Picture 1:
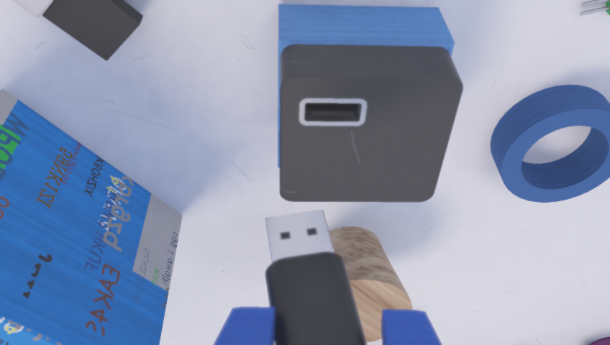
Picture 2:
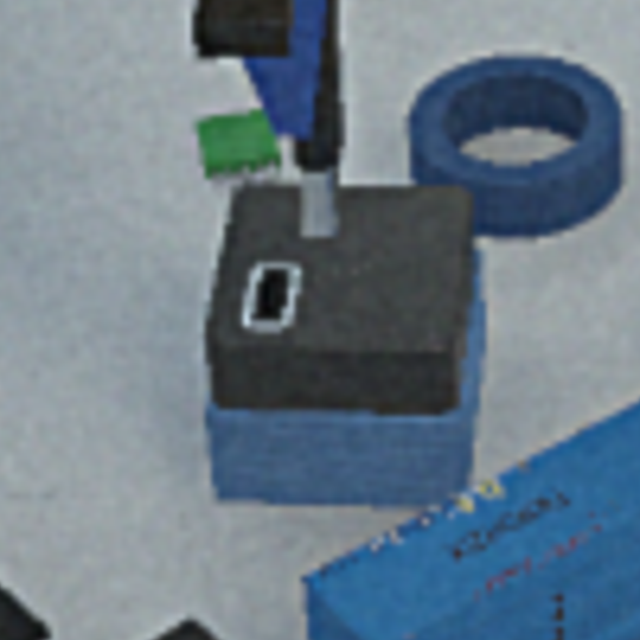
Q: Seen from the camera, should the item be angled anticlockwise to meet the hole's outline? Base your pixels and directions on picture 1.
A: No
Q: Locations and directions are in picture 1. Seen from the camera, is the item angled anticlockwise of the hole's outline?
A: Yes
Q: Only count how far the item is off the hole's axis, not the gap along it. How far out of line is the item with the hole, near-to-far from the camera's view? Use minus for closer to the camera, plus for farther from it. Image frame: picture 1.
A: +9.7 mm
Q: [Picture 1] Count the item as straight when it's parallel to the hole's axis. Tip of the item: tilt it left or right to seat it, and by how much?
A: Right by 8°
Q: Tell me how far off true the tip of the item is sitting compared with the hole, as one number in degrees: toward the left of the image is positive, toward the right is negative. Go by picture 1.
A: 8°
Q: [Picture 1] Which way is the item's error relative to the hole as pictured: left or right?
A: Left
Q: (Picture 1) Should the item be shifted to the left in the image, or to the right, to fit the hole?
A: It should be shifted to the right.
